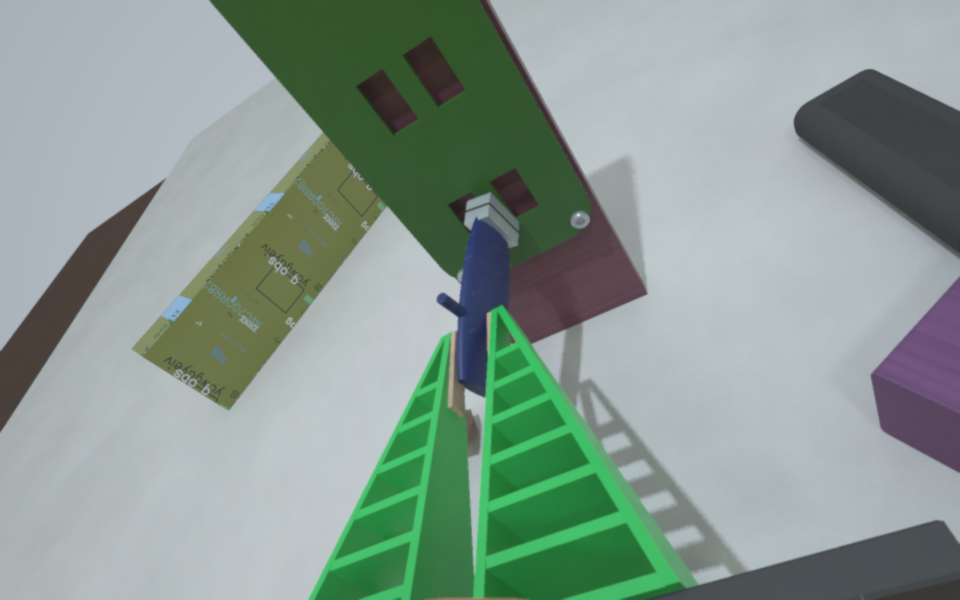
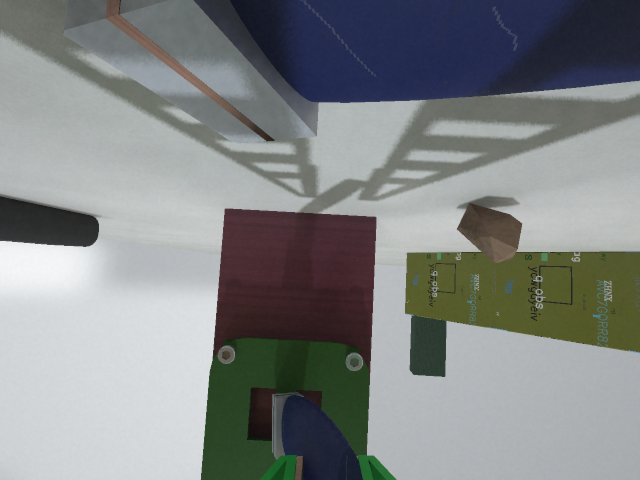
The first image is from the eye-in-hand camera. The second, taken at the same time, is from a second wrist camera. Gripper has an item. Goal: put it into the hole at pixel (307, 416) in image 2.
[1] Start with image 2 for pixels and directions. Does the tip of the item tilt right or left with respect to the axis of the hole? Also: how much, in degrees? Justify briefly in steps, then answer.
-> Tip at (284, 420)
30 mm back along its center line: (308, 449)
If it were straight, that would be at (271, 477)
The difference has a component of 32.3 px right
At about 4.26 px/mm, that's 32.3 / 4.26 = 7.6 mm
Its rear end leans asin(7.6 / 30) = 15° that way, so its tip points left
Answer: Left, 15 degrees

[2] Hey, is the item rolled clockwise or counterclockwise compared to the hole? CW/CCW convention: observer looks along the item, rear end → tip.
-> Counterclockwise

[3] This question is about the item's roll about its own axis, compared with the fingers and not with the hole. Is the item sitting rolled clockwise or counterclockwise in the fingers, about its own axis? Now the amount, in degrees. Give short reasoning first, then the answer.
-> Across its tip, its midline runs from (272, 421) to (296, 418)
Square in the fingers, that would run from (272, 420) to (296, 419)
So it's rolled about 2° counterclockwise
Answer: Counterclockwise, 2 degrees

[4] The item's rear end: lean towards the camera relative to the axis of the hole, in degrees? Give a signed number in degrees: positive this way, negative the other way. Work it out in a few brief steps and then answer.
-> Tip at (284, 420)
30 mm back along its center line: (308, 449)
If it were straight, that would be at (271, 477)
The difference has a component of 29.7 px towards the camera
At about 4.49 px/mm, that's 29.7 / 4.49 = 6.6 mm
Its rear end leans asin(6.6 / 30) = 13° that way, so its tip points away from the camera
Answer: +13
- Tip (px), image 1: (493, 210)
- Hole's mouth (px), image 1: (473, 217)
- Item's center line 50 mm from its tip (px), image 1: (479, 364)
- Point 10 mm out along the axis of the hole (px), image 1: (474, 236)
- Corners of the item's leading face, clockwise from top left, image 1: (468, 200), (490, 192), (518, 220), (496, 227)
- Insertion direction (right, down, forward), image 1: [-0.05, -0.68, 0.73]
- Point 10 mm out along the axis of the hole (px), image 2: (306, 431)
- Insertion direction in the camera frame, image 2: [0.00, 0.09, 1.00]
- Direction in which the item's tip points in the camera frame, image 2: [-0.29, 0.26, 0.92]
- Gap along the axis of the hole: 2.7 mm
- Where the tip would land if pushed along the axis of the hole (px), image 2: (285, 416)
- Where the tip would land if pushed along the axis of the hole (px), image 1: (493, 205)
